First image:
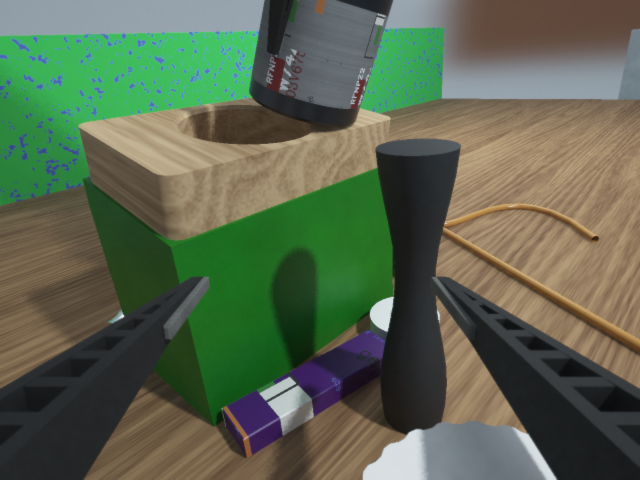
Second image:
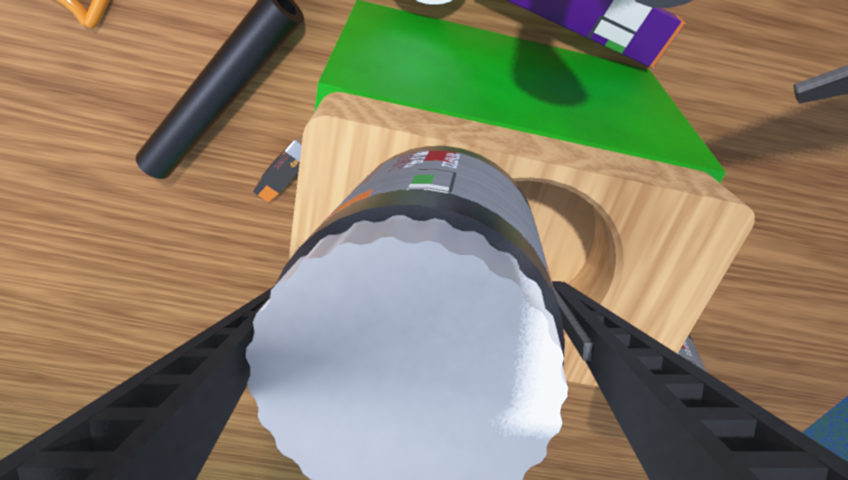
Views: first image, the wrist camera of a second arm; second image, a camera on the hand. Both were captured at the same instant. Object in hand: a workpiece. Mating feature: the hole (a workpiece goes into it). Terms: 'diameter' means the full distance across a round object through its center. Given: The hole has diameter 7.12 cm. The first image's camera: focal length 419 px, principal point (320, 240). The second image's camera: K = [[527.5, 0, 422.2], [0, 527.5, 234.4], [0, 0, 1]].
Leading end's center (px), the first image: (302, 107)
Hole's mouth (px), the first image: (246, 122)
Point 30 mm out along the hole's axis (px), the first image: (244, 62)
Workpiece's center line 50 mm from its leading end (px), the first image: (326, 10)
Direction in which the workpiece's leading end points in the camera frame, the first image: [-0.26, 0.83, 0.49]
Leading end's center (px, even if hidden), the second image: (439, 239)
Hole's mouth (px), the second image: (515, 275)
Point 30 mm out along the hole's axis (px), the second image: (530, 330)
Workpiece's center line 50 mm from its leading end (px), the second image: (421, 309)
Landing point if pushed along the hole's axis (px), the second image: (438, 230)
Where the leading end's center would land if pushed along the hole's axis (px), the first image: (302, 118)
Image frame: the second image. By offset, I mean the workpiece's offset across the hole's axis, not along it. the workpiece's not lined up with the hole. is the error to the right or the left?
to the left
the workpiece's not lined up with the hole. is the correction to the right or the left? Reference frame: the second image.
to the right
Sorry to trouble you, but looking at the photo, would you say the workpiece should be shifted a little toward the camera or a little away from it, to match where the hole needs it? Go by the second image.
away
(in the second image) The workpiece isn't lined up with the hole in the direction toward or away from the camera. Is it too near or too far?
Too near
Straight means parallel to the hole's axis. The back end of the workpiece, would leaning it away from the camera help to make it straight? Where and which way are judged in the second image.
Yes
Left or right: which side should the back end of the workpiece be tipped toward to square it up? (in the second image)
Right
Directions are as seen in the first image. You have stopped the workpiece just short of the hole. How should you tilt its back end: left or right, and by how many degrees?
Left, 12°
